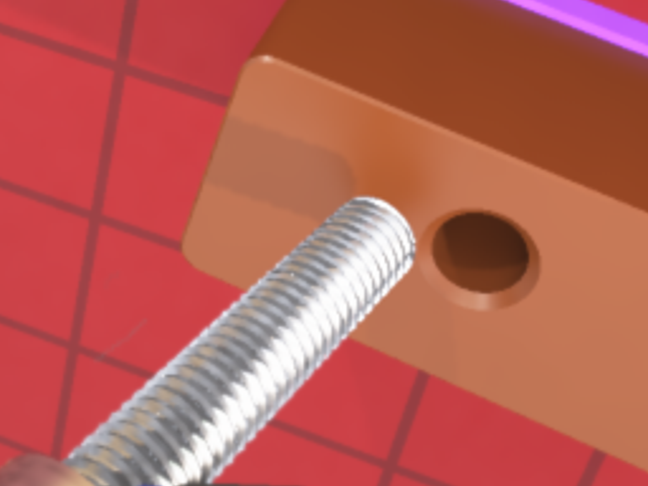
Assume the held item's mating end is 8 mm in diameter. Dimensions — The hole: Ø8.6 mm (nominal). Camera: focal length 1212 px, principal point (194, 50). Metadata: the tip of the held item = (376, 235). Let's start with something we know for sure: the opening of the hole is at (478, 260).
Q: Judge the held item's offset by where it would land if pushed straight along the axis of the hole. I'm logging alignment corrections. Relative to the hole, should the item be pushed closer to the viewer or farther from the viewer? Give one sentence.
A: It should be pushed farther from the viewer.
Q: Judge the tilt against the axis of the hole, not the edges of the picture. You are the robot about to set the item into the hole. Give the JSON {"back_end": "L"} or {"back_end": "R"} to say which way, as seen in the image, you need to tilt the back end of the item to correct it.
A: {"back_end": "R"}
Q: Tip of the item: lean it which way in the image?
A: Left
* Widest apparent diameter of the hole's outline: 100 px
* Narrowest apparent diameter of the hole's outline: 79 px
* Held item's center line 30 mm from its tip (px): (173, 437)
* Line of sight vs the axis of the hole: 35°
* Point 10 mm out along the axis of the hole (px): (464, 328)
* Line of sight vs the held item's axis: 41°
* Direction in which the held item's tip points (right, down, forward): [0.58, -0.35, 0.74]
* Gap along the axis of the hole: 0.0043 m
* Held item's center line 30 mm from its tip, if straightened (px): (293, 482)
